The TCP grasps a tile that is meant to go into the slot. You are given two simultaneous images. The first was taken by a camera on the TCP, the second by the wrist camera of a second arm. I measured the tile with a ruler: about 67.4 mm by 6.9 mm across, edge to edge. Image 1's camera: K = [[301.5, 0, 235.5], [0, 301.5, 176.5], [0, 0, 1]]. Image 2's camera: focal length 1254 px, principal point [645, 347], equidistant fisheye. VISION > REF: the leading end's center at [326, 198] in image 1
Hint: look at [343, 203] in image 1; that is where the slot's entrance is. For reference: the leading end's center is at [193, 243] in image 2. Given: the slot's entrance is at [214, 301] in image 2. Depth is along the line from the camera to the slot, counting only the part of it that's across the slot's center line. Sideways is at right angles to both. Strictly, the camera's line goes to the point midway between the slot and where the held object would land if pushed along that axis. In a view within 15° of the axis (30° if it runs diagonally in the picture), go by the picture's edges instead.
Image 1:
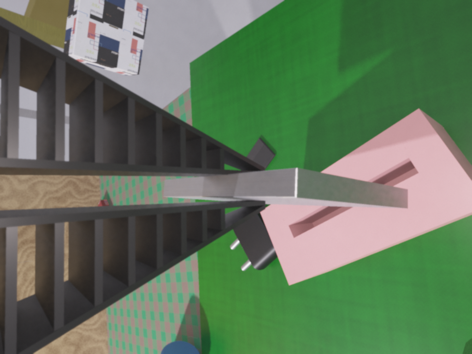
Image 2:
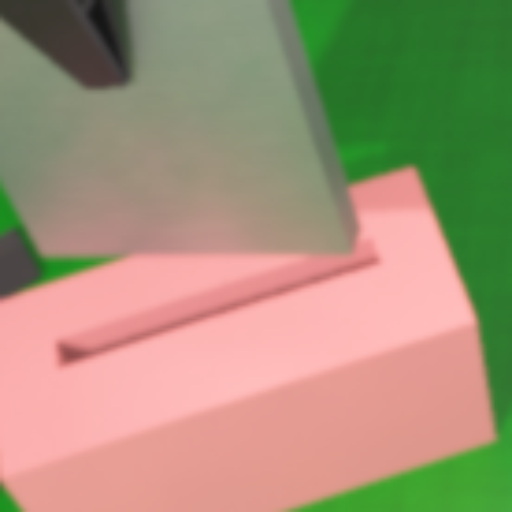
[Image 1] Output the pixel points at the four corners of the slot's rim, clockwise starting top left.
[288, 225], [408, 157], [418, 172], [293, 238]
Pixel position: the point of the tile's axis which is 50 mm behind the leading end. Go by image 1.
[239, 189]
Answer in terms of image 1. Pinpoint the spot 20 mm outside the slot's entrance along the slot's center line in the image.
[322, 203]
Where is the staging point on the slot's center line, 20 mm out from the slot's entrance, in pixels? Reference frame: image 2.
[187, 234]
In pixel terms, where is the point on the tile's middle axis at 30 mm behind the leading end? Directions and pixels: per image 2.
[139, 121]
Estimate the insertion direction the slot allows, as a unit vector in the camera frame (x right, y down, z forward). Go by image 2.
[-0.01, 0.59, 0.81]
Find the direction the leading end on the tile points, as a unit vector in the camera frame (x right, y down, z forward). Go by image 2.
[0.08, 0.65, 0.76]
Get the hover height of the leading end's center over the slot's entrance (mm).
15 mm
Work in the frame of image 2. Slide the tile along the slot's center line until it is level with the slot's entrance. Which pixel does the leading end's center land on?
[213, 292]
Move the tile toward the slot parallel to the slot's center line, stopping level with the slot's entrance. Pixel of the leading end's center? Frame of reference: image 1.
[341, 198]
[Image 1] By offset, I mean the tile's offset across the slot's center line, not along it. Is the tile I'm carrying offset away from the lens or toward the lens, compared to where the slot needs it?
It's offset away from the lens.
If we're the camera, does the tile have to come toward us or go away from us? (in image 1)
toward us
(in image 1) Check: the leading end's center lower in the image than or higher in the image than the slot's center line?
higher
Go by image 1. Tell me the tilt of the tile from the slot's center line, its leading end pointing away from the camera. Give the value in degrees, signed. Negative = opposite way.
-6
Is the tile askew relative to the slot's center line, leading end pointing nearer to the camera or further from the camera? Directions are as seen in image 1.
nearer
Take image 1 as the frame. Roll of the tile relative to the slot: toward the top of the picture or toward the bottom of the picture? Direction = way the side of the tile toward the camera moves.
down
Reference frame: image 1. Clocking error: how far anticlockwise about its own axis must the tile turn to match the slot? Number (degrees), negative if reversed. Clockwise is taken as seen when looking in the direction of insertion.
28
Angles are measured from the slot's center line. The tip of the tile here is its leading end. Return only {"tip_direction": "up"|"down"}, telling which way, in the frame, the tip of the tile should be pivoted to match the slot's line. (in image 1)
{"tip_direction": "up"}
